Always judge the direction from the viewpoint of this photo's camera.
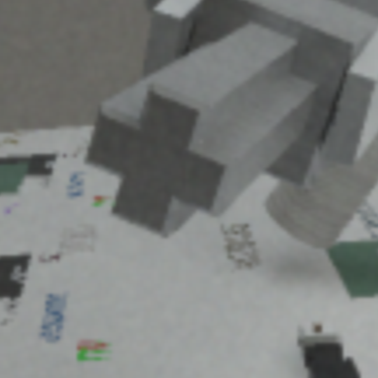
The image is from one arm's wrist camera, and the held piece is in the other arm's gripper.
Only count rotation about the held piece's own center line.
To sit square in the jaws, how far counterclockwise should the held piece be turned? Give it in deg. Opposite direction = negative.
5
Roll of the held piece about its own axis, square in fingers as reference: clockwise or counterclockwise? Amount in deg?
clockwise, 5°
